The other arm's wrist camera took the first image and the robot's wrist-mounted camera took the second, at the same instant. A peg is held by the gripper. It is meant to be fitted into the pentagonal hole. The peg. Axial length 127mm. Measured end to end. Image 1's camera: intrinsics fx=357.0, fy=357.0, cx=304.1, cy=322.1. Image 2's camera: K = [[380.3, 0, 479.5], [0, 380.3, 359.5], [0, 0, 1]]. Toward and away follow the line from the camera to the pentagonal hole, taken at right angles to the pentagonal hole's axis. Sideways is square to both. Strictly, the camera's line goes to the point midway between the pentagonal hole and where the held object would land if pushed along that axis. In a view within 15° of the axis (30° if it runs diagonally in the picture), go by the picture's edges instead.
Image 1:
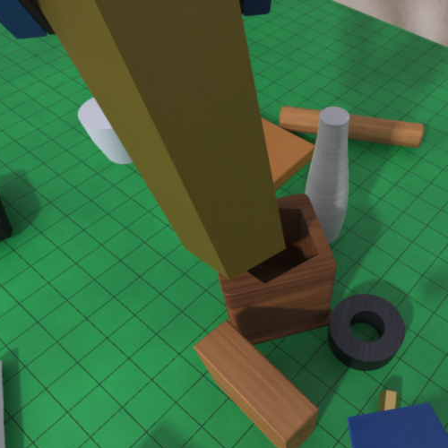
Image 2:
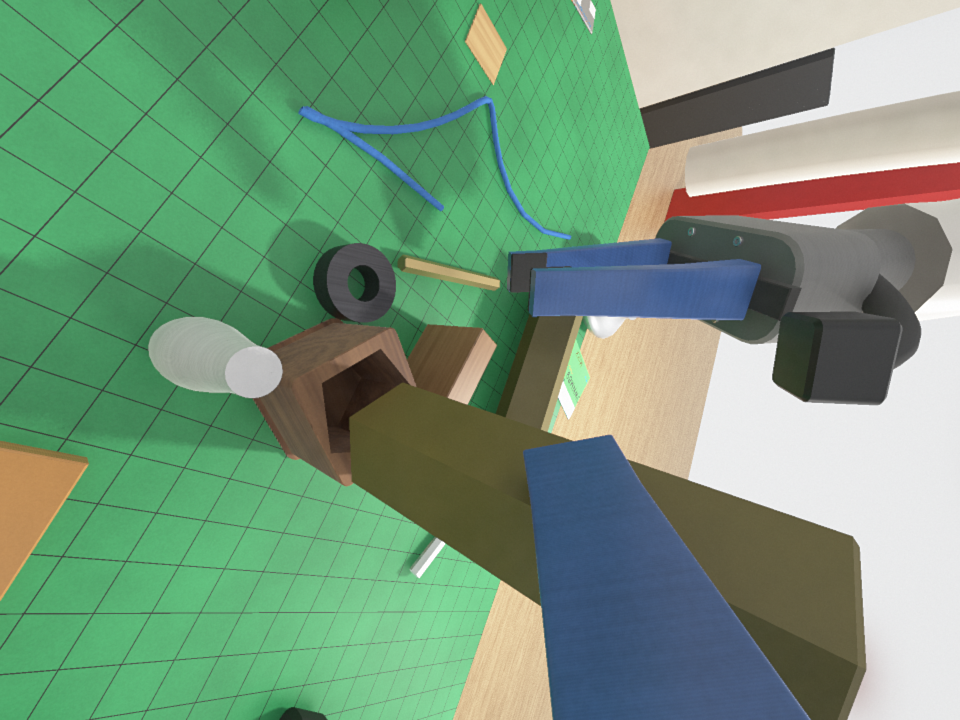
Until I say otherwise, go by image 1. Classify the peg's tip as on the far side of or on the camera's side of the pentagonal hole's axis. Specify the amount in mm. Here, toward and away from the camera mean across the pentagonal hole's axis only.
camera's side, 0.7 mm
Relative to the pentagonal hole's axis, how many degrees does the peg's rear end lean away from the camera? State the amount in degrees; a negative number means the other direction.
-1
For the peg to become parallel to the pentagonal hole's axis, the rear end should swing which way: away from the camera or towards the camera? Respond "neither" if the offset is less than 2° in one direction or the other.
neither
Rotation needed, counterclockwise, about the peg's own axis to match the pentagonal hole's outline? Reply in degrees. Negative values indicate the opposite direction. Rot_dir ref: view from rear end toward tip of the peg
2
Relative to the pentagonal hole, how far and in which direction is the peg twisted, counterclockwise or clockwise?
It's twisted 2° clockwise.
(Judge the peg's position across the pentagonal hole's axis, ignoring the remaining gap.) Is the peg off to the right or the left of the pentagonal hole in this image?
The left
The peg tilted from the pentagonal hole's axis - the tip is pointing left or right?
right
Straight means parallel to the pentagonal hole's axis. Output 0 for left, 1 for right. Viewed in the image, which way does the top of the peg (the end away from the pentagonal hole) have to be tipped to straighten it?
1
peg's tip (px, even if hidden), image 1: (237, 237)
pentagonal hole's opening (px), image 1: (268, 239)
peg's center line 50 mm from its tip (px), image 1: (193, 117)
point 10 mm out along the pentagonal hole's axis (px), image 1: (267, 222)
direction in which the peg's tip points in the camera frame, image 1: [0.07, 0.42, 0.90]
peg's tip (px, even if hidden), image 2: (387, 434)
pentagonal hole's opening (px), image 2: (370, 405)
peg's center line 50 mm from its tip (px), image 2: (492, 485)
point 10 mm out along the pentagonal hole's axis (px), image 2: (386, 410)
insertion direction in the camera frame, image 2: [-0.75, -0.11, 0.65]
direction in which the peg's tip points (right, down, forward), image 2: [-0.78, -0.19, 0.60]
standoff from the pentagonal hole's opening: 4.5 mm
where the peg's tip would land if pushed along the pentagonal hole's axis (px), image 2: (380, 431)
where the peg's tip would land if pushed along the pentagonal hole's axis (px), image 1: (239, 244)
